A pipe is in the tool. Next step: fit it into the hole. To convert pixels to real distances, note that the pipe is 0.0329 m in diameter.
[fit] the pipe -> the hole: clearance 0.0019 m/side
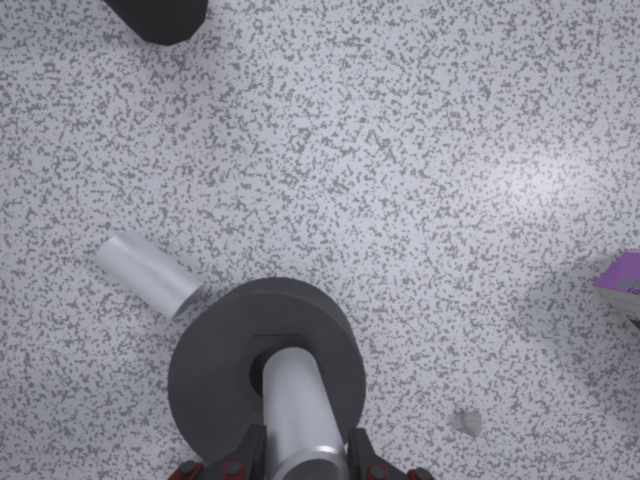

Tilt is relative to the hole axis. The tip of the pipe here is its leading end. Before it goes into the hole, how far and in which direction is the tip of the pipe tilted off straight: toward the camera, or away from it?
4° toward the camera

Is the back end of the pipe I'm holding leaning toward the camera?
No.

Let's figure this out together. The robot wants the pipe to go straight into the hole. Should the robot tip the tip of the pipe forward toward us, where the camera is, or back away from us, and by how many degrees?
Back away from us, 4 degrees.

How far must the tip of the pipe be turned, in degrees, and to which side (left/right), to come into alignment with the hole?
13 degrees, right

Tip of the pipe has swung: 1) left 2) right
1

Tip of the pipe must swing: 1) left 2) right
2

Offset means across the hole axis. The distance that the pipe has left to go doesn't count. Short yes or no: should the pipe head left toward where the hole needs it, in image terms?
Yes

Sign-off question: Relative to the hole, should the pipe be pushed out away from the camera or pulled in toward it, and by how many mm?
Out away from the camera, 7 mm

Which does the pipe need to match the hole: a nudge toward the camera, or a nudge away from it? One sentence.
It needs a nudge away from the camera.
